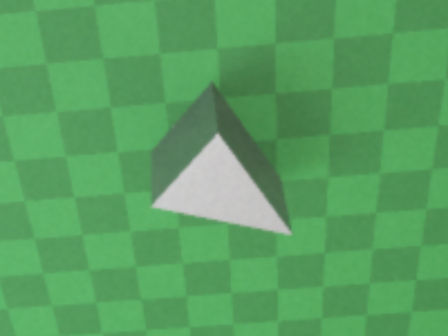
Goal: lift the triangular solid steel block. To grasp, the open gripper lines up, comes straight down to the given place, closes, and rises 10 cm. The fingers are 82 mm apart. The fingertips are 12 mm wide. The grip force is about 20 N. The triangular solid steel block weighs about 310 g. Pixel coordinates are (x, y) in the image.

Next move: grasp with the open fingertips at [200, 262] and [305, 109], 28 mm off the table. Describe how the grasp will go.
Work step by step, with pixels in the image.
Way in: clear.
The fingers overlap it by 8 mm from their tips.
Width at the pads: 21 mm
Once gripped, the pads press on it about 20° from head-on.
Weight: about 310 g
Center of mass: [218, 164], 13 mm horizontally from the middle of where it's gripped
The pads can hold that.
Answer: It's held firmly, and lifts cleanly.
